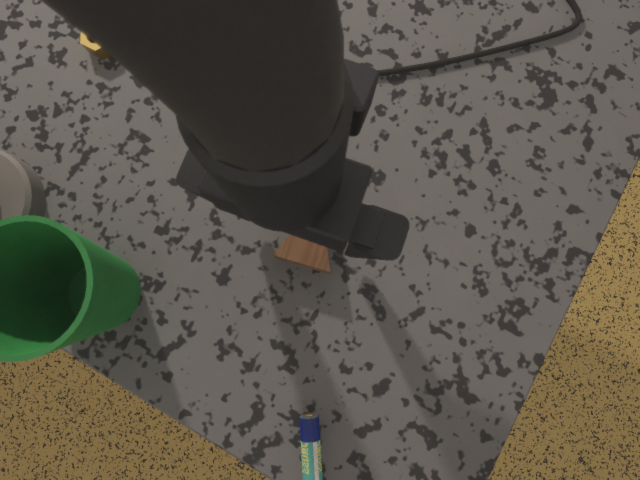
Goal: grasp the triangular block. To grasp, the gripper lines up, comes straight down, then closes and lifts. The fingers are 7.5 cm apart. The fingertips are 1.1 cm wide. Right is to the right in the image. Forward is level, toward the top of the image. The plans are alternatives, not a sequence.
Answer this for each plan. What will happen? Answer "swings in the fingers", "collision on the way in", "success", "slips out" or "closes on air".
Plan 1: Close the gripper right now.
success
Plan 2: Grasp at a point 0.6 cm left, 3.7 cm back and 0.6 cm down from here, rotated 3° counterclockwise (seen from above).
closes on air
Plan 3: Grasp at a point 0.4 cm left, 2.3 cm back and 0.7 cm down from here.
success
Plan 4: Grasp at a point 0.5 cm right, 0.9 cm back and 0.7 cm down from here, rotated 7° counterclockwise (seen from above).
success
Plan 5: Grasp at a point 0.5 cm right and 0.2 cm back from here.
success
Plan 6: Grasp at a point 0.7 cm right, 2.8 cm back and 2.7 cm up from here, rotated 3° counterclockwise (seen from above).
closes on air
